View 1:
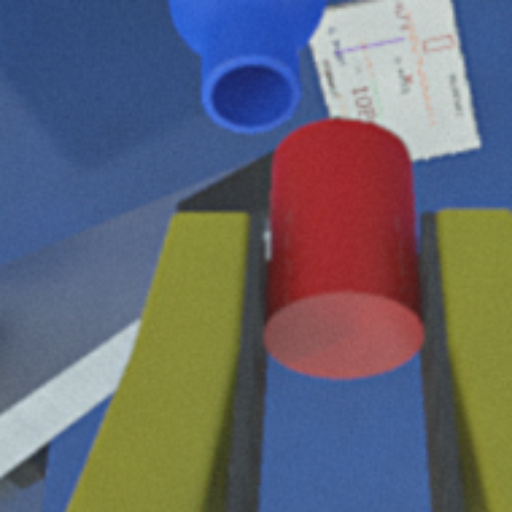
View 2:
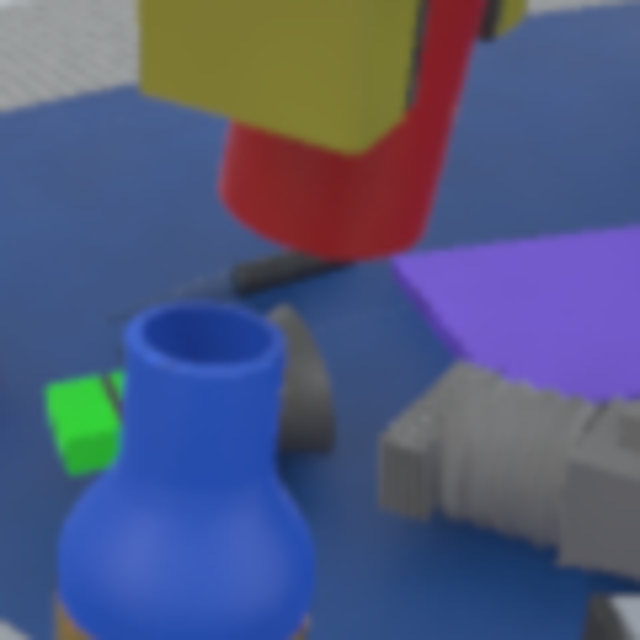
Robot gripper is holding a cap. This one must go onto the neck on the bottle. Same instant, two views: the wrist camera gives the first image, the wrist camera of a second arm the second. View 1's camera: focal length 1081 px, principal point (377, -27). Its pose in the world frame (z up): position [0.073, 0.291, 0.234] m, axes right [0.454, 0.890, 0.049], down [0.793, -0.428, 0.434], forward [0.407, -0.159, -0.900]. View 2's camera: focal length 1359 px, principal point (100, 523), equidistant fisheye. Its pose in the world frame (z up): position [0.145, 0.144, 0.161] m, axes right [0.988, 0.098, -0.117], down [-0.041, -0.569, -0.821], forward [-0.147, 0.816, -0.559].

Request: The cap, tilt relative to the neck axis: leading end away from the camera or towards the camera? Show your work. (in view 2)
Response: Leading end at (322, 205)
10 mm back along its center line: (345, 101)
If it were straight, that would be at (335, 94)
The difference has a component of 4.5 px towards the camera
At about 3.42 px/mm, that's 4.5 / 3.42 = 1.3 mm
Its tail end leans asin(1.3 / 10) = 7° that way, so its leading end points away from the camera
Answer: away

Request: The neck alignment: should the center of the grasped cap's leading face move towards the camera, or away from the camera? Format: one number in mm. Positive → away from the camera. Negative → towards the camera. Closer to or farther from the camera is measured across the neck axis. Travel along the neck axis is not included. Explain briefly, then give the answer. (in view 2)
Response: View 2: leading end at (322, 205), neck at (206, 334)
View 1: leading end at (342, 162), neck at (252, 96)
Let g be the gap along the axis, d the offset away from view 2's camera, and s the offset to the right in view 2
s ≈ 8.6 mm
In view 2 it looks 12.0 mm out along the axis: 0.89 g + 0.45 d - 0.02 s = 12.0
In view 1 it looks 11.4 mm across the axis (right is positive): 0.9 d + 0.43 s = 11.4
Solving: g = 9.3 mm, d = 8.6 mm
Answer: -8.6

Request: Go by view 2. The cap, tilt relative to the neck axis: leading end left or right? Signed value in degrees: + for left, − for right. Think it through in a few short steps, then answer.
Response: Leading end at (322, 205)
10 mm back along its center line: (345, 101)
If it were straight, that would be at (335, 94)
The difference has a component of 9.8 px right
At about 12.16 px/mm, that's 9.8 / 12.16 = 0.8 mm
Its tail end leans asin(0.8 / 10) = 5° that way, so its leading end points left
Answer: 5

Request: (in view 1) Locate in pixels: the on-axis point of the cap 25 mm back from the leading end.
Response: (343, 336)

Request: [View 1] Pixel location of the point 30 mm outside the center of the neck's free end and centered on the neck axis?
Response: (258, 270)

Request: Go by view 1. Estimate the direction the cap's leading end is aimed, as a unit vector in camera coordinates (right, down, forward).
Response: [-0.03, -0.65, 0.76]

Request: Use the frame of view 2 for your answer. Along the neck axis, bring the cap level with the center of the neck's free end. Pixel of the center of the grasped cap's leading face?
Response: (311, 302)

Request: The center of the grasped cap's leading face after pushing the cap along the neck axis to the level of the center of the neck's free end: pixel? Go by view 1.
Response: (336, 115)

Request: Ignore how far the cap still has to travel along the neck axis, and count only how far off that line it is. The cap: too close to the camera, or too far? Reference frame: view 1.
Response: Too far

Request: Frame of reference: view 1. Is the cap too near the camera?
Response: No
